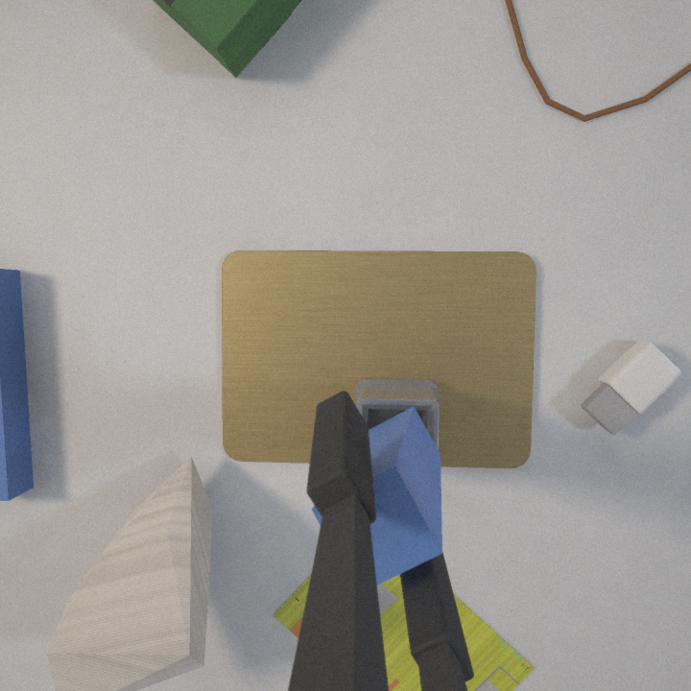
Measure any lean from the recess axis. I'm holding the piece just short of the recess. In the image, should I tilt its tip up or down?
Up

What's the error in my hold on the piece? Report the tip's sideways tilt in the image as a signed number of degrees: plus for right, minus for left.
4.4°

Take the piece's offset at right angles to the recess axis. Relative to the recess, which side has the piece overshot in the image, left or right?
Right

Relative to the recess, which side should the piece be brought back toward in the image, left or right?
Left

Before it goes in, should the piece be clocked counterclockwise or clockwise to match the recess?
clockwise

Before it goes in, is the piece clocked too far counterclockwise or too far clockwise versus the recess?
counterclockwise

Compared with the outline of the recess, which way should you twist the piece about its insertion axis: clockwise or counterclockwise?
Twist it clockwise.
